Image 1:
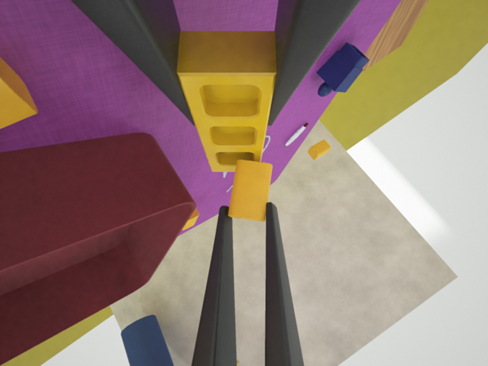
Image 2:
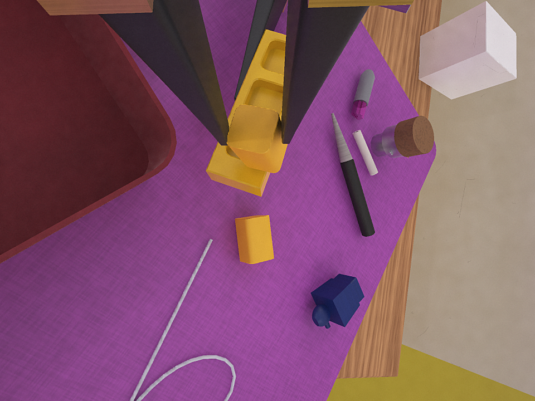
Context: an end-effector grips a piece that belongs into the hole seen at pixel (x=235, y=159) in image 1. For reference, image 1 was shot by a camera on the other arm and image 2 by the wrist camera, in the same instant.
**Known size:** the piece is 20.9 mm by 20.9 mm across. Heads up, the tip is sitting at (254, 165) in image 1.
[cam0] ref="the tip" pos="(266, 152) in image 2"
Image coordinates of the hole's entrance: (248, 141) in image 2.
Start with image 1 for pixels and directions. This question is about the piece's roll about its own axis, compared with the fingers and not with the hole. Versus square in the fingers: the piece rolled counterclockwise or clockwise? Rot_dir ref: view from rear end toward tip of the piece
clockwise
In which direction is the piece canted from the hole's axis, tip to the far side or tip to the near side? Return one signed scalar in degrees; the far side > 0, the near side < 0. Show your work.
If it were straight, the piece would be seen about 70° from end-on
It's seen about 76° from end-on
Its rear end leans 76 - 70 = 6° to the far side, so its tip points to the near side
Final answer: -6
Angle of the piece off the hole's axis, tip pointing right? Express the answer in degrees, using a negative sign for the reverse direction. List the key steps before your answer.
Tip at (254, 165)
30 mm back along its center line: (247, 214)
If it were straight, that would be at (255, 214)
The difference has a component of 7.8 px left
At about 1.73 px/mm, that's 7.8 / 1.73 = 4.5 mm
Its rear end leans asin(4.5 / 30) = 9° that way, so its tip points right
Final answer: +9
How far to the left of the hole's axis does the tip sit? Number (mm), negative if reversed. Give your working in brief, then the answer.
Tip at (254, 165), hole at (235, 159)
Gap along the axis ≈ 2.5 mm
Pushed straight in, it lands at (254, 161)
Its miss has a component of 19.6 px right
Scale that way ≈ 1.66 px/mm
Offset = 19.6 / 1.66 = 11.8 mm
Final answer: -11.8
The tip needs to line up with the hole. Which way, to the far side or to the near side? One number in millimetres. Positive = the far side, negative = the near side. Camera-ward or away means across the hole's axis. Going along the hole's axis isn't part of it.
-3.9
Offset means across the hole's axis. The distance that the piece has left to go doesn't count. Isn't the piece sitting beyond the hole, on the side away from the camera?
Yes
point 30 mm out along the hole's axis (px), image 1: (234, 209)
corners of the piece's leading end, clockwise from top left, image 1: (236, 158), (272, 163), (271, 171), (239, 167)
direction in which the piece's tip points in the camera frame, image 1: [0.15, -0.97, 0.18]
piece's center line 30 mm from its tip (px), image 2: (253, 130)
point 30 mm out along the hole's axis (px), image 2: (244, 114)
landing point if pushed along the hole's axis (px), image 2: (266, 154)
